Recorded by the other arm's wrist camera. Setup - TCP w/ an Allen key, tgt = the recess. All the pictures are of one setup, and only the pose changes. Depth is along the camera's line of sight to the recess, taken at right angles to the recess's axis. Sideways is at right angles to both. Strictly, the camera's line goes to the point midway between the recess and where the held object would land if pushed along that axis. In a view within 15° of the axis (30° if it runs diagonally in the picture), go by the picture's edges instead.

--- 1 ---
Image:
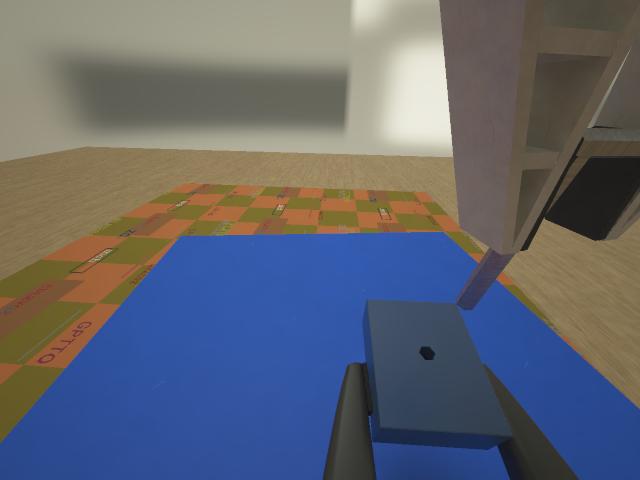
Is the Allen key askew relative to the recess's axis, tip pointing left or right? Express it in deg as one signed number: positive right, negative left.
-2
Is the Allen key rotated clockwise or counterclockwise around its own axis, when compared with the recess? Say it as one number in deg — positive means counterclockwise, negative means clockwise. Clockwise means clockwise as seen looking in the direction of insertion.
11
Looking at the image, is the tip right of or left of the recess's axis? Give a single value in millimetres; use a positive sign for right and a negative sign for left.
1.4

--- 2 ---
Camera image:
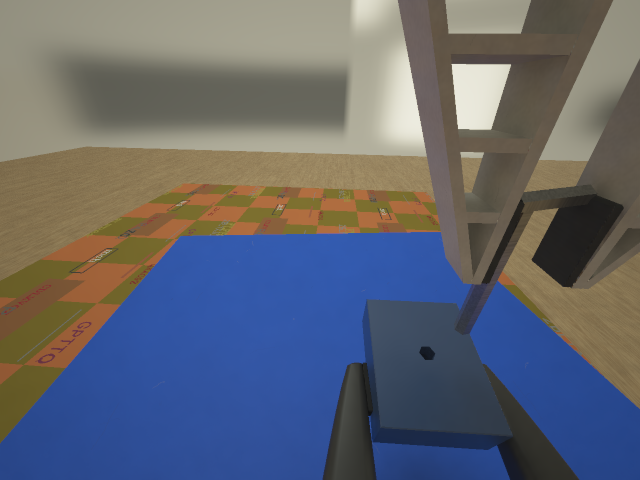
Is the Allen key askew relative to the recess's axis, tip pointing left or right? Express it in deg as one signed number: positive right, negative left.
5
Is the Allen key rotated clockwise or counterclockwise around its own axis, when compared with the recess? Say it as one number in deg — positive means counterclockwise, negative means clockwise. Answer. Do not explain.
14
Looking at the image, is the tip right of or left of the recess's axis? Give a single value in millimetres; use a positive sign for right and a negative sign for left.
4.2
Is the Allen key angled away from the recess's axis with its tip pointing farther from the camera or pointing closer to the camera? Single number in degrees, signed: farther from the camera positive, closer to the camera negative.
-2

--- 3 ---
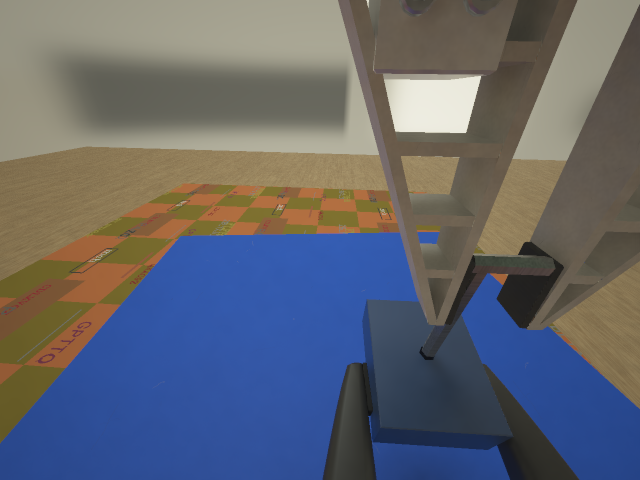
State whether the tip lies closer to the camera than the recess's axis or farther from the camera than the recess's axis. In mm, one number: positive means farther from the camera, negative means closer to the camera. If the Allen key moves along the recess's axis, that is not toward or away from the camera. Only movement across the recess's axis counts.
0.0
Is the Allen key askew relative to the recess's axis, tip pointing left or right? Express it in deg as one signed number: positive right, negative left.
0
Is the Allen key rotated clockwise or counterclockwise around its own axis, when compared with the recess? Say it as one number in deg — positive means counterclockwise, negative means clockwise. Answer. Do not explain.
0
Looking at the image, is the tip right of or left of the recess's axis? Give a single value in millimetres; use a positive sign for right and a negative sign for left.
0.0
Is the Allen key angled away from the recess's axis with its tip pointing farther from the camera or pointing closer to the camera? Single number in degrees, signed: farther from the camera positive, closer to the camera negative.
0

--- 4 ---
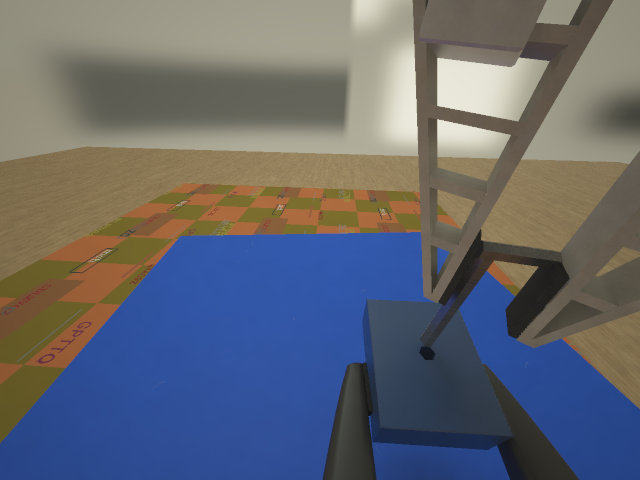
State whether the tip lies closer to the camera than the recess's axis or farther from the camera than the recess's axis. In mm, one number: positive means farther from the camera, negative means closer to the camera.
2.0
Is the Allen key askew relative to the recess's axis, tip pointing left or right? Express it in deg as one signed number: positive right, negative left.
-3
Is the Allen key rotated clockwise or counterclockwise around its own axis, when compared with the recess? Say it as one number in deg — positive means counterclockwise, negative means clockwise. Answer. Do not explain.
-5
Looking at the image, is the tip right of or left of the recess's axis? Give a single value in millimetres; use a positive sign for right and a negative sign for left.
-2.0
